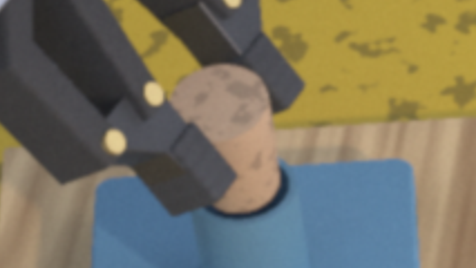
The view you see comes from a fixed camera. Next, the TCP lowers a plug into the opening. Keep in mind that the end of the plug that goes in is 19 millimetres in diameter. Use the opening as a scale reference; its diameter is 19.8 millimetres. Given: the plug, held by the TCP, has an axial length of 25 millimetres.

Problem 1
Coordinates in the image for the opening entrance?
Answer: (242, 187)

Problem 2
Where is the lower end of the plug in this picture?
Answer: (241, 182)

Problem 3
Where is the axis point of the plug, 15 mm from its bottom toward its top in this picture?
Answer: (227, 136)

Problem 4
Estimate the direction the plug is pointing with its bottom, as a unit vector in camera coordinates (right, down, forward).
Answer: [0.03, 0.54, 0.84]

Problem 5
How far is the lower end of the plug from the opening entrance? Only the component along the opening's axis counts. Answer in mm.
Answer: 1.4 mm

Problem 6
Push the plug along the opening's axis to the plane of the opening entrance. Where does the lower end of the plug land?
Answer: (242, 187)

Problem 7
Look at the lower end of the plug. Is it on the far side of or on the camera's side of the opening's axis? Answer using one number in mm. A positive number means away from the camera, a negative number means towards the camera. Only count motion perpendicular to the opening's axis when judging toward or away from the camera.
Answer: -0.1

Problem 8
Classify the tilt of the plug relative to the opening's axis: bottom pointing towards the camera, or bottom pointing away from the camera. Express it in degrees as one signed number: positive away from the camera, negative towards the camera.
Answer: 8

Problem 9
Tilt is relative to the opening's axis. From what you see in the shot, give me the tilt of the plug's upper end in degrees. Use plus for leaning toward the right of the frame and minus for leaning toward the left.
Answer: -4°

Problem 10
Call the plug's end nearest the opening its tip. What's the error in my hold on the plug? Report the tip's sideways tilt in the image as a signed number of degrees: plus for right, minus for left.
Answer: 4°
